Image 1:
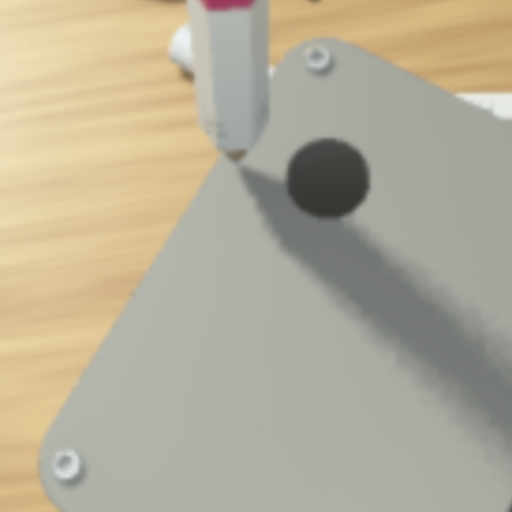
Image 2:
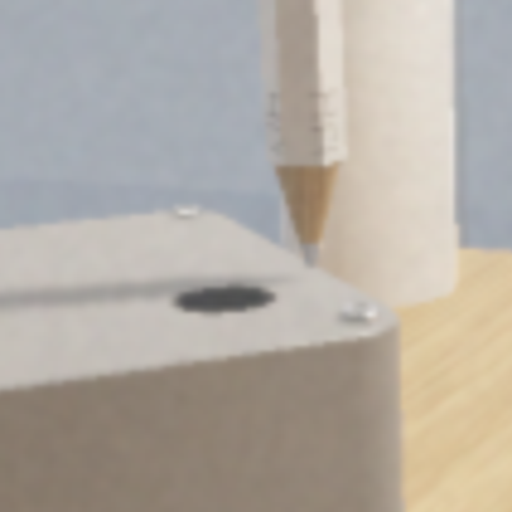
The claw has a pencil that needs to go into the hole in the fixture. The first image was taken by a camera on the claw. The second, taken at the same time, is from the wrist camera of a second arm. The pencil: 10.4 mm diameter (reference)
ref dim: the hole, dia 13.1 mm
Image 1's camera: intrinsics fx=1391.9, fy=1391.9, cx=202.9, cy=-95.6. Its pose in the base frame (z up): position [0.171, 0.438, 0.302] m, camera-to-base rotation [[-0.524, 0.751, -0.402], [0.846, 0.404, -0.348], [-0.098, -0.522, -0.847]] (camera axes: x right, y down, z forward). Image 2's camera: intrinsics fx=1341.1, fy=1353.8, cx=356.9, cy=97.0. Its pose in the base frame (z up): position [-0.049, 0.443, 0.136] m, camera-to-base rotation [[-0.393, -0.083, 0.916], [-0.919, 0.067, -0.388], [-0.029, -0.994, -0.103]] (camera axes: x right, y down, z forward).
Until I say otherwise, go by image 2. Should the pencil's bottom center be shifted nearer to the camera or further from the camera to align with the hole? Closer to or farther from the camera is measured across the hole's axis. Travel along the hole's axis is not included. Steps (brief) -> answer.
Image 2: bottom at [311, 267], hole at [223, 299]
Image 1: bottom at [235, 161], hole at [328, 178]
Let g be the gap along the axis, d the offset away from image 2's camera, and s the offset to the right in image 2
s ≈ 11.2 mm
In image 2 it looks 3.4 mm out along the axis: 0.97 g + 0.24 d - 0.01 s = 3.4
In image 1 it looks -14.2 mm across the axis (right is positive): -0.78 d - 0.62 s = -14.2
Solving: g = 1.3 mm, d = 9.3 mm
Final answer: Nearer

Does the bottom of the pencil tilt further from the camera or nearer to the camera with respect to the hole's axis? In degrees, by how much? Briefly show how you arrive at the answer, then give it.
If it were straight, the pencil would be seen about 77° from end-on
It's seen about 73° from end-on
Its back end leans 77 - 73 = 4° nearer to the camera, so its bottom points further from the camera
Final answer: 4 deg further

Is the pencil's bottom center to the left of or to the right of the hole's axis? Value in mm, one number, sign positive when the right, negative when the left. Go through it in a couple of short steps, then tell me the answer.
Bottom at [311, 267], hole at [223, 299]
Gap along the axis ≈ 1.3 mm
Pushed straight in, it lands at [311, 277]
Its miss has a component of 88.7 px to the right
Scale that way ≈ 7.92 px/mm
Offset = 88.7 / 7.92 = 11.2 mm
Final answer: +11.2

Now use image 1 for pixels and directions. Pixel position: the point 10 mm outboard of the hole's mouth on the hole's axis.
[326, 154]

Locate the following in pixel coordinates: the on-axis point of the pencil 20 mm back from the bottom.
[233, 105]

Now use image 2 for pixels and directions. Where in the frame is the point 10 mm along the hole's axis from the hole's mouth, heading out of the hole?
[220, 218]

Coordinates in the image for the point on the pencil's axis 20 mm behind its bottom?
[304, 115]

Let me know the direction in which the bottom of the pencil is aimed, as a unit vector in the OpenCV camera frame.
[0.04, 0.98, 0.17]

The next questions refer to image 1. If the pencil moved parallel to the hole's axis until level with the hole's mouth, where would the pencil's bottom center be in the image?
[236, 164]
